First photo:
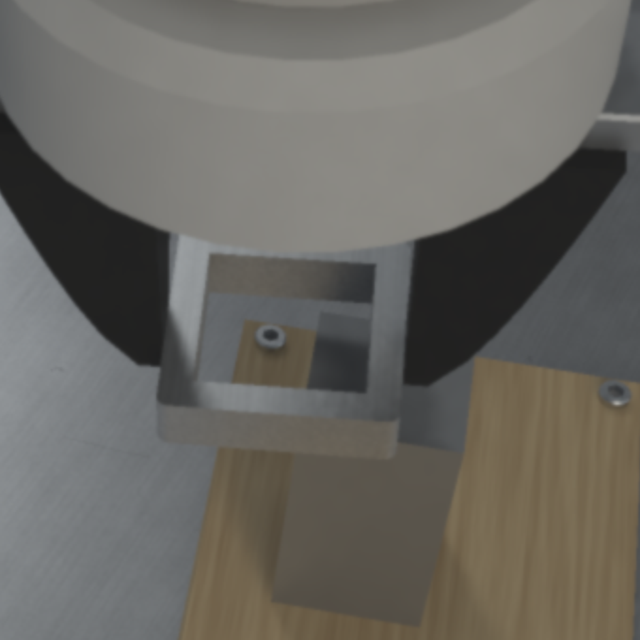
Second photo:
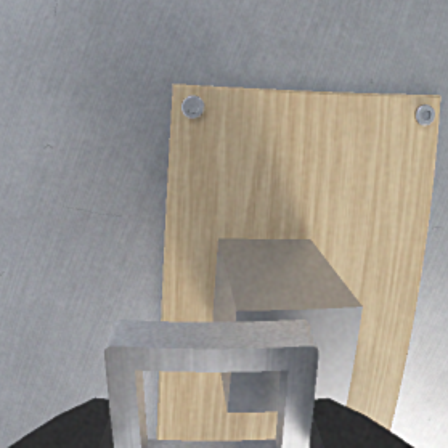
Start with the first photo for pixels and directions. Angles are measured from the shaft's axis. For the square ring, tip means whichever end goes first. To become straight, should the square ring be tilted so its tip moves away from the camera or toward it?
It should be tilted so its tip moves toward the camera.
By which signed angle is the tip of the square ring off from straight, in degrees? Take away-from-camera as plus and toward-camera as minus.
+4°
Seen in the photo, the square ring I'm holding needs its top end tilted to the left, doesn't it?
No
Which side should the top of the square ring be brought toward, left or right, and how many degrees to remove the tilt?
Right, 4°
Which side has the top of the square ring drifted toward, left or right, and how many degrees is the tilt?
Left, 4°
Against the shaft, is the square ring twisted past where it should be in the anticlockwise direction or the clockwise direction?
anticlockwise
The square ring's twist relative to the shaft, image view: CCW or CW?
CCW
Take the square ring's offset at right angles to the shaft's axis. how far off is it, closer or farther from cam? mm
closer, 4.5 mm
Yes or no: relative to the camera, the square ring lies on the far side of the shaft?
No
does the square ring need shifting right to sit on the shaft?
yes
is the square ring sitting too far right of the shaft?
no
